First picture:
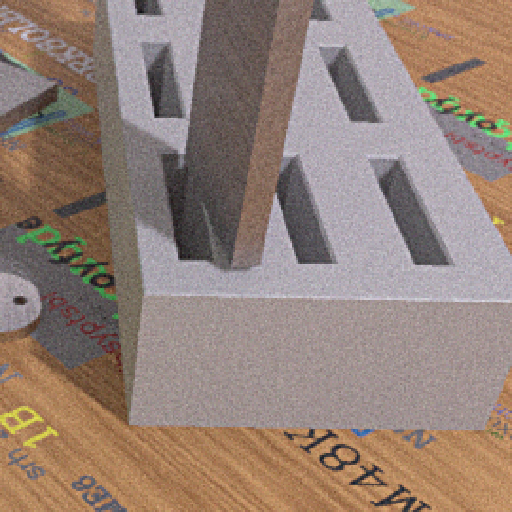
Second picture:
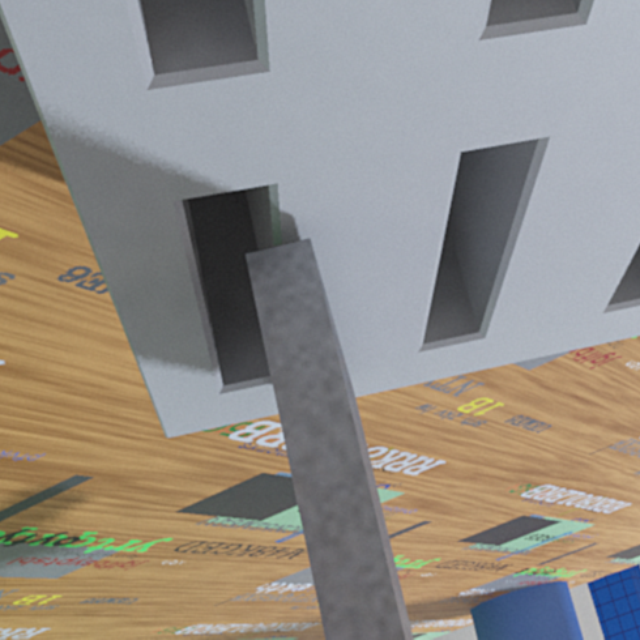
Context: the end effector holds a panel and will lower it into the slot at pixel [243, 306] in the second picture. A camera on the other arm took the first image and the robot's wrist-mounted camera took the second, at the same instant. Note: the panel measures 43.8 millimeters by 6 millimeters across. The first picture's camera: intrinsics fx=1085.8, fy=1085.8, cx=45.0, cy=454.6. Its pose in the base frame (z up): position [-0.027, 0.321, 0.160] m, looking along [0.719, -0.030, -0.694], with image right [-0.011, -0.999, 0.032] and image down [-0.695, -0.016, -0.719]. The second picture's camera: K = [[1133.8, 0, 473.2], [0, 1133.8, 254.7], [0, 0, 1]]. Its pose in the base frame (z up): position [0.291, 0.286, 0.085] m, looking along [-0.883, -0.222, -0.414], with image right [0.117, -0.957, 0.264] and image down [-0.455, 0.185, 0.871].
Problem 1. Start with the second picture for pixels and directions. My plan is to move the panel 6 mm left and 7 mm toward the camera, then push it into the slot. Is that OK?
Not yet. Turn the panel 7° clockwise, as seen from its tail end. Then make that move, and slide it straight in.
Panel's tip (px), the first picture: (219, 210)
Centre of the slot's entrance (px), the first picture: (186, 201)
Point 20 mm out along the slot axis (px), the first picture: (197, 116)
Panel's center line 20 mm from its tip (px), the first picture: (233, 123)
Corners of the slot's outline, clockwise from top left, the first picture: (160, 150), (191, 151), (215, 259), (179, 258)
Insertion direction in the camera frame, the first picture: [-0.03, 0.72, 0.69]
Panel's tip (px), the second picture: (308, 333)
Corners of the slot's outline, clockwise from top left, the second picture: (182, 203), (270, 188), (285, 378), (224, 391)
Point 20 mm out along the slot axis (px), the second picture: (281, 493)
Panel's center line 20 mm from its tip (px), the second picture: (349, 512)
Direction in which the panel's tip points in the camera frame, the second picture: [-0.26, -0.87, 0.41]
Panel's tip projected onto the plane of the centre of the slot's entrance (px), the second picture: (305, 319)
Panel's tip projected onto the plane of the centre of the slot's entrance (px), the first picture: (218, 217)
